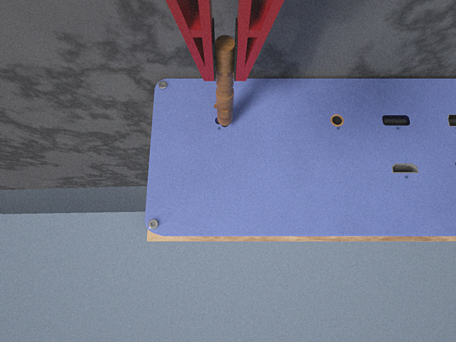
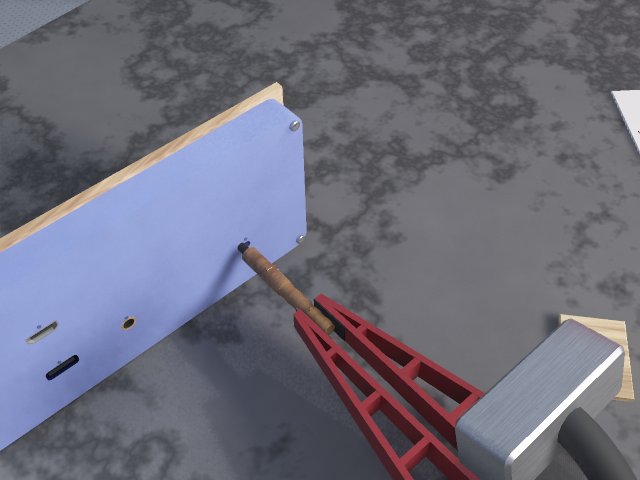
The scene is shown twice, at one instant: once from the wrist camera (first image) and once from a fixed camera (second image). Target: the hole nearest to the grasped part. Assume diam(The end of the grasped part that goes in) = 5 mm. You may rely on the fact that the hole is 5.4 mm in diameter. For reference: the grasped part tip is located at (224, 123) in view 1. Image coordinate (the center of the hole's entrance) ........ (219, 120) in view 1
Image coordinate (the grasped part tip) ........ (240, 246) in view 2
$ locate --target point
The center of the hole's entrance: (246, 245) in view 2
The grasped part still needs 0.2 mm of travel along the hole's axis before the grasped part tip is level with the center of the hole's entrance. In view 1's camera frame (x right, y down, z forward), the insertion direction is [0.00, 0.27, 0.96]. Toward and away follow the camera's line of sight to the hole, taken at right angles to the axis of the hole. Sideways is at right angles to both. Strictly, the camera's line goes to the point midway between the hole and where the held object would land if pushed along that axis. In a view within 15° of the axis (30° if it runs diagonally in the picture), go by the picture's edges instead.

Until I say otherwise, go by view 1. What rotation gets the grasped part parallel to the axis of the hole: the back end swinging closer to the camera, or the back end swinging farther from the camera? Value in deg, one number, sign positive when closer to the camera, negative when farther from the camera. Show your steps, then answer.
Tip at (224, 123)
50 mm back along its center line: (224, 76)
If it were straight, that would be at (224, 76)
The difference has a component of 0.0 px farther from the camera
At about 1.85 px/mm, that's 0.0 / 1.85 = 0.0 mm
Its back end leans asin(0.0 / 50) = 0° that way
Answer: 0
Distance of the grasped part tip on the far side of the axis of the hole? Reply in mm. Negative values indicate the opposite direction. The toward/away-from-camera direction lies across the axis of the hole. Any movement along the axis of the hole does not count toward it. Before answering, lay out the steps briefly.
View 1: tip at (224, 123), hole at (219, 120)
View 2: tip at (240, 246), hole at (246, 245)
Let g be the gap along the axis, d the offset away from view 1's camera, and s the offset to the right in view 1
s ≈ 3.6 mm
In view 1 it looks -2.3 mm out along the axis: 0.45 g + 0.89 d - 0.02 s = -2.3
In view 2 it looks -1.8 mm out along the axis: 0.85 g + 0.49 d - 0.19 s = -1.8
Solving: g = 0.2 mm, d = -2.6 mm
Answer: -2.6
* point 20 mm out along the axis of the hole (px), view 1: (218, 104)
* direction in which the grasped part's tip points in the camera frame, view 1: [0.00, 0.27, 0.96]
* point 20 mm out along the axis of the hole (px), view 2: (269, 267)
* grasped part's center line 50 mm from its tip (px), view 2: (300, 303)
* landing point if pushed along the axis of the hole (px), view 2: (240, 245)
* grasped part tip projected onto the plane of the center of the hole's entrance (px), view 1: (224, 124)
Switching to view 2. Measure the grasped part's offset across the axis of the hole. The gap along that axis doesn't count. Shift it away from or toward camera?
Away
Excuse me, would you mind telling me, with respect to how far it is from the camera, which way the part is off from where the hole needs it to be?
Too near the camera
